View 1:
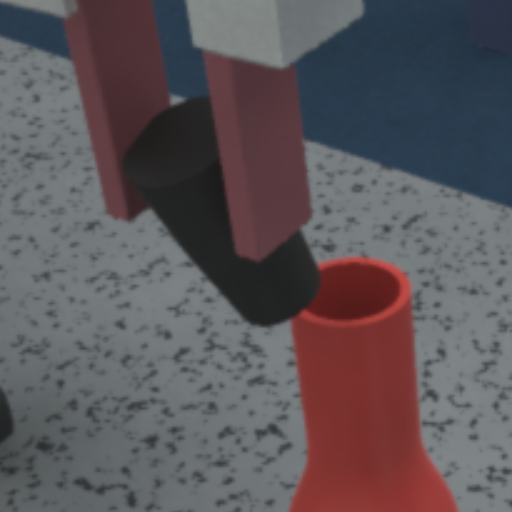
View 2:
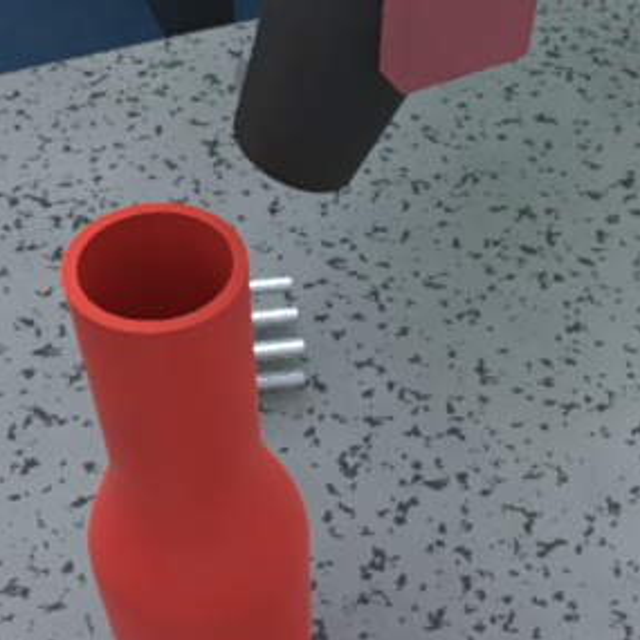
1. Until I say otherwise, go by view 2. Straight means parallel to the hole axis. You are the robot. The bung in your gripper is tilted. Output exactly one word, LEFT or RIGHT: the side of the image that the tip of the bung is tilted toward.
LEFT
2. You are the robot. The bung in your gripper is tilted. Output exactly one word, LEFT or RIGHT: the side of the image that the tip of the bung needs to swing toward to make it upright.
RIGHT
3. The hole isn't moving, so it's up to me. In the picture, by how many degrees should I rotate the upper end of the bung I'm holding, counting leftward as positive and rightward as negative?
21°
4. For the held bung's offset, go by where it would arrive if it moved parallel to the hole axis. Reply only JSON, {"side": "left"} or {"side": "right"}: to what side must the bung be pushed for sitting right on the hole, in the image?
{"side": "left"}
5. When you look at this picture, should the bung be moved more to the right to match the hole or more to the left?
left
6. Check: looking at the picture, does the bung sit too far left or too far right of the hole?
Too far right
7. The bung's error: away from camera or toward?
Away from the camera.
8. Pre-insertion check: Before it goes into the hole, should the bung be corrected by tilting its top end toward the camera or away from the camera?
Its top end should be tilted 3° away from the camera.
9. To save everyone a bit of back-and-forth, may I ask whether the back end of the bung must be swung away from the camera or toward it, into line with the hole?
Away
